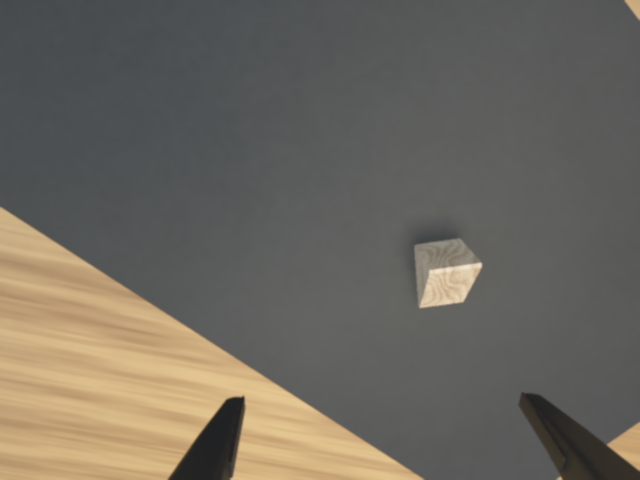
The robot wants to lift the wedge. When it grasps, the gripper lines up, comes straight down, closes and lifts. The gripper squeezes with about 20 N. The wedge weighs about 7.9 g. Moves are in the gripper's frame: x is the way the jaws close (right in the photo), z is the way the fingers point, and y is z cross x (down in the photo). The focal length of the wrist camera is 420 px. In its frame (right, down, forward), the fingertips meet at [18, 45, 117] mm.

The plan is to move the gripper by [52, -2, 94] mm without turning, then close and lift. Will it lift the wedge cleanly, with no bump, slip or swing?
Yes
